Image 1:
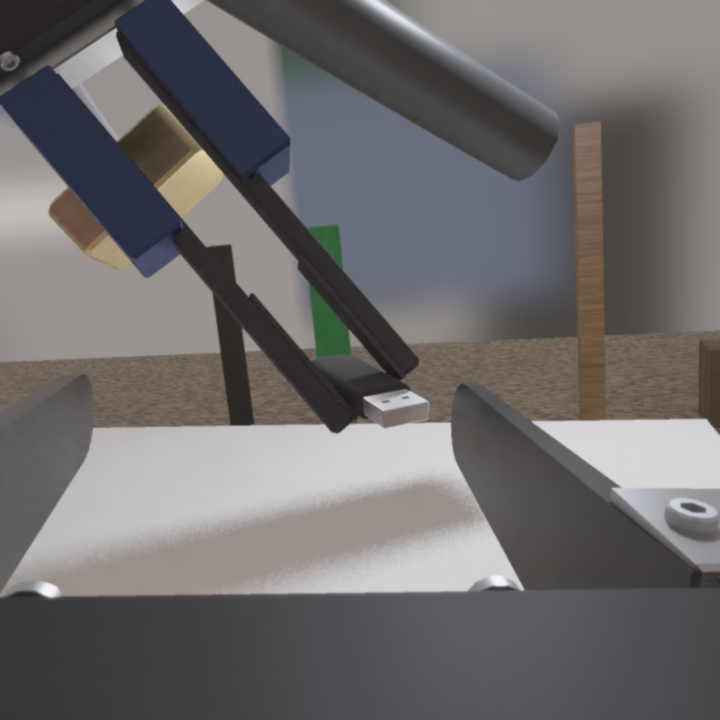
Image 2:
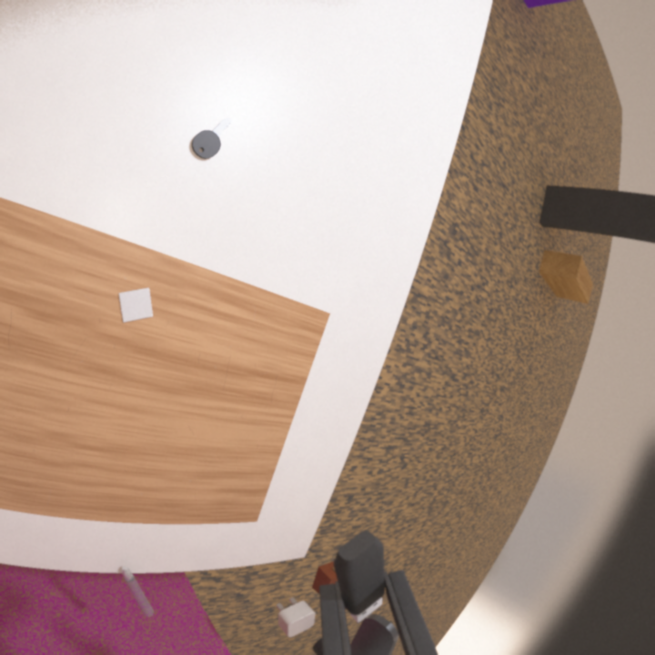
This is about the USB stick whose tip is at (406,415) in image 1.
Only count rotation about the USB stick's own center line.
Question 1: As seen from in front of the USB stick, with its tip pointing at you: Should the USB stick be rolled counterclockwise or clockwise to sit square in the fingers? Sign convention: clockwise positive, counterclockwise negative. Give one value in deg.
-30.7
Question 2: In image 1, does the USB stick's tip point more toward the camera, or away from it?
Toward
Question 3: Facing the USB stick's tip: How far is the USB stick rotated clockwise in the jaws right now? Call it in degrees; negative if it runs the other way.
30.7
